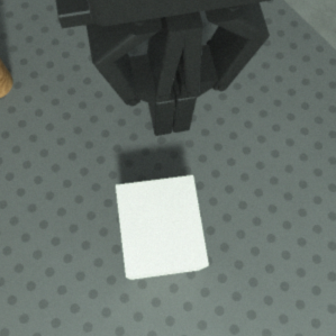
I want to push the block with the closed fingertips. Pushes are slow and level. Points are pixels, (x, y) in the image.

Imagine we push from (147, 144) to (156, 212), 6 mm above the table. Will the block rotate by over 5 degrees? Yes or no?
No

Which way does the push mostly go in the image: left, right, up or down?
down
